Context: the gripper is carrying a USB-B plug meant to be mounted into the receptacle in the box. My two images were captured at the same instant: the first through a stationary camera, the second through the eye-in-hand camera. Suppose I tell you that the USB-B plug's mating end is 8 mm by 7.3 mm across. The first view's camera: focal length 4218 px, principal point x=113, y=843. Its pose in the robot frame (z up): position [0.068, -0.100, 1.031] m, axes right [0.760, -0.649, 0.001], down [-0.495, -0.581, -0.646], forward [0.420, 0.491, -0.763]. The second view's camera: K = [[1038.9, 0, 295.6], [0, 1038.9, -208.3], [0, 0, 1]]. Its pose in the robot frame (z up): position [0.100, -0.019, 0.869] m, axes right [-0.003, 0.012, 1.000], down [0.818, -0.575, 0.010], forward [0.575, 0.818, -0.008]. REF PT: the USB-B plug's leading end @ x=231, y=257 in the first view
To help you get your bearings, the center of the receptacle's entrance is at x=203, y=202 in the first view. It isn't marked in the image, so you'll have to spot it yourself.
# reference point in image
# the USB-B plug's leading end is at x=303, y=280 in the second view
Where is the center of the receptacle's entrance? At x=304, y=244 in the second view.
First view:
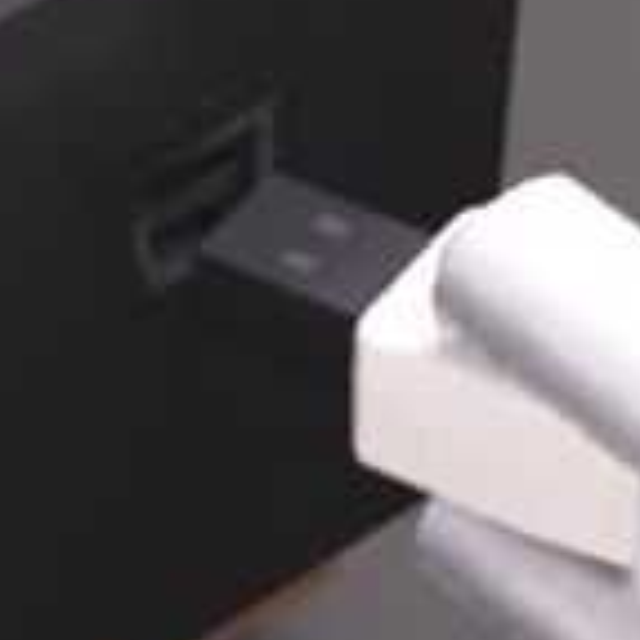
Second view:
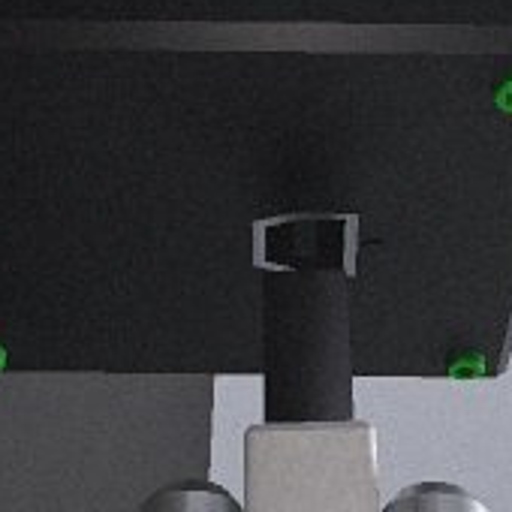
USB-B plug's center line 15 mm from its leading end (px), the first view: x=457, y=351
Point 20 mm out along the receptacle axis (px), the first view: x=441, y=384
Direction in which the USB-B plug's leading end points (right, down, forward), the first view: [-0.82, -0.40, 0.40]
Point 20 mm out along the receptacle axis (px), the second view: x=303, y=479
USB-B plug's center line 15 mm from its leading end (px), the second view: x=310, y=477
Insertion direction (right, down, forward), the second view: [0.01, -0.58, 0.82]
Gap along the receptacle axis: 0.46 cm
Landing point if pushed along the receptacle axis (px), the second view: x=304, y=233
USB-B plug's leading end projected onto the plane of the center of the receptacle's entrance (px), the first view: x=178, y=217
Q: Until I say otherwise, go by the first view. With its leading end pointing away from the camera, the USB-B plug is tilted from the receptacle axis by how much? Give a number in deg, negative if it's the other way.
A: -7
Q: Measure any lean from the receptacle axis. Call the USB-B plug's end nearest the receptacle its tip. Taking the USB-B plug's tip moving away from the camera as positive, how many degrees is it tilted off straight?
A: -7°
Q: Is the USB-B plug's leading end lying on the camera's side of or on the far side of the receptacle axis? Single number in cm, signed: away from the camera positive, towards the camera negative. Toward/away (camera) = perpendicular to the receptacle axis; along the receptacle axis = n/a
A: -0.11
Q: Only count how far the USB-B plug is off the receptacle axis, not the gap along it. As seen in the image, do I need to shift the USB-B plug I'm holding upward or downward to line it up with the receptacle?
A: upward
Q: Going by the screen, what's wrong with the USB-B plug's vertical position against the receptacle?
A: It's low
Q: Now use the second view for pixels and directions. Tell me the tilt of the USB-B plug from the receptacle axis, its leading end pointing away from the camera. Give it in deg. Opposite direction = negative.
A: -15
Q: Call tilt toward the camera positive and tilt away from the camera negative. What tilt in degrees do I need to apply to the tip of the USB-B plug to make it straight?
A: -15°
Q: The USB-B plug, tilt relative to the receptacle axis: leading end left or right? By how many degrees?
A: Left, 2°
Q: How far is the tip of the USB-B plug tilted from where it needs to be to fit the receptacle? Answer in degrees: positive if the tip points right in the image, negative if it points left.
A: -2°
